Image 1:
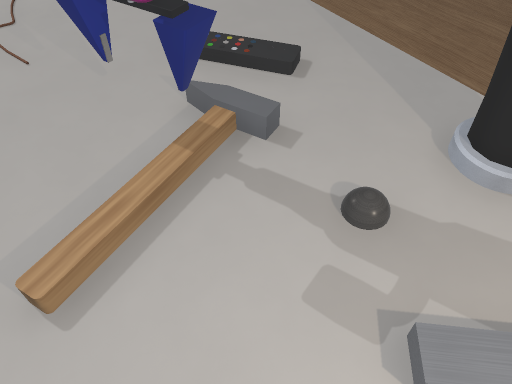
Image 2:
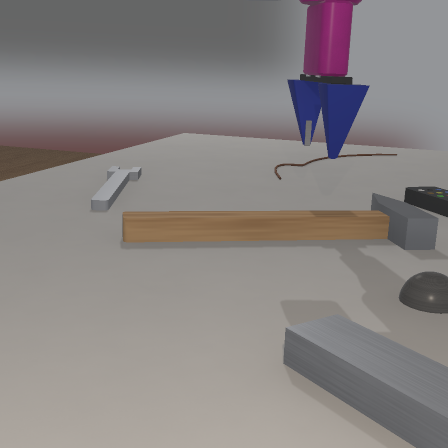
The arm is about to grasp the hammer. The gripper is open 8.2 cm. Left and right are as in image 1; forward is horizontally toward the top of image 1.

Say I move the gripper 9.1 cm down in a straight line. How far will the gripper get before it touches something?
About 4.9 cm
